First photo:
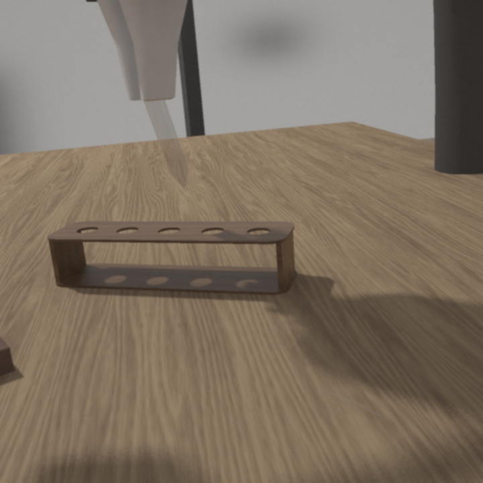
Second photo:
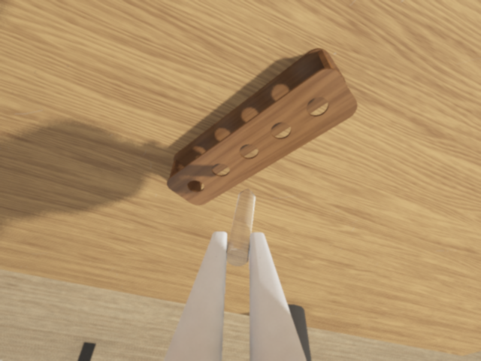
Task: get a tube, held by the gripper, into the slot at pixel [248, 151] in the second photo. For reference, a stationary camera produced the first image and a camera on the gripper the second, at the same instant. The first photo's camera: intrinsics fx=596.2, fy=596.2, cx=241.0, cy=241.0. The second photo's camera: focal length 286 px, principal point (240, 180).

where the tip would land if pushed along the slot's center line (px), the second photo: (247, 165)
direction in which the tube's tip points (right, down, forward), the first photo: [0.26, 0.83, 0.50]

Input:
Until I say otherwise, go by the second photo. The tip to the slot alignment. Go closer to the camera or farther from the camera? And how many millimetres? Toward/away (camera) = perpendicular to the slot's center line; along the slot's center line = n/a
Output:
13 mm closer

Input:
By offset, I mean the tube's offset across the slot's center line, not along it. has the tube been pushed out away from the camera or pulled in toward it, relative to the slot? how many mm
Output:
pushed out away from the camera, 13 mm
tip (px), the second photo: (247, 190)
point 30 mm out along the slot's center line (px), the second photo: (249, 183)

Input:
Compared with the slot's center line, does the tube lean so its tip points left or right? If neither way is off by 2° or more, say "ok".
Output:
right

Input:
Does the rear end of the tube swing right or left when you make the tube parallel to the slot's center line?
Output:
right
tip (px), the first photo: (184, 185)
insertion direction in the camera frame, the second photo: [0.01, -0.70, 0.71]
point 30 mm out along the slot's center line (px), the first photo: (163, 178)
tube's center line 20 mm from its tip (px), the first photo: (173, 154)
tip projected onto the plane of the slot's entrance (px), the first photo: (189, 226)
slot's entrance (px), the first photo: (169, 230)

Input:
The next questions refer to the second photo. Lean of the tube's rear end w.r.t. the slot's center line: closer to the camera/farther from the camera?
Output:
closer

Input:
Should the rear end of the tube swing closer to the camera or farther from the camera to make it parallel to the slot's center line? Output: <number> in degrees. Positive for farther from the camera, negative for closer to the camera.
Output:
+17
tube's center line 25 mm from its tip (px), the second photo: (244, 211)
